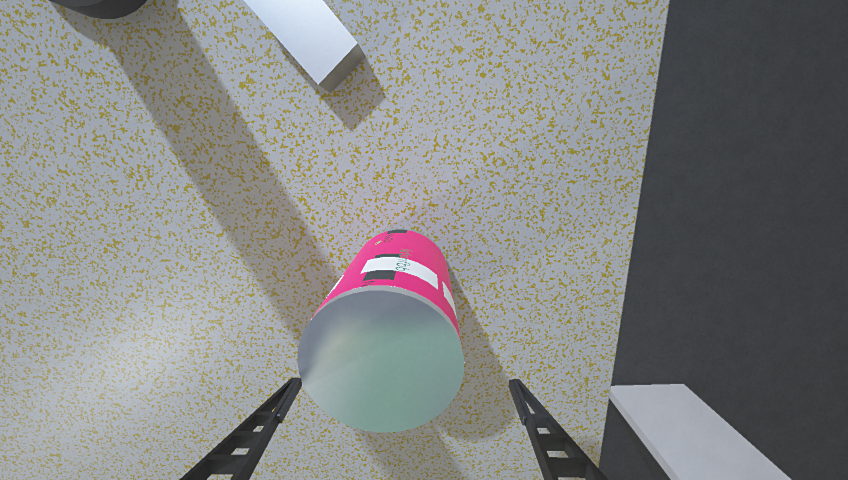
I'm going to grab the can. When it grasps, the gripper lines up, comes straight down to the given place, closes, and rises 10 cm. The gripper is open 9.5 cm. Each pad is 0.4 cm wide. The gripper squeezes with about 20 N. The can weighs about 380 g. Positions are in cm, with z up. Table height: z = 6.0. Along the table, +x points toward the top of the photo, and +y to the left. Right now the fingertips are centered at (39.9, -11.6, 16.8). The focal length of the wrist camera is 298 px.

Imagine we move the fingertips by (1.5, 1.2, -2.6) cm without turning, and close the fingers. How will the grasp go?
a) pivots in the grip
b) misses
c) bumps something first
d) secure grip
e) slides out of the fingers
d

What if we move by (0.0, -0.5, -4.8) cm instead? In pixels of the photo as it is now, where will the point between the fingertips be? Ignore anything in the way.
(418, 324)

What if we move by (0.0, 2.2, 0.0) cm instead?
(357, 381)

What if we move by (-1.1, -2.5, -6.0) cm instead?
(448, 330)

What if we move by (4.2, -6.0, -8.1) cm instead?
(500, 244)
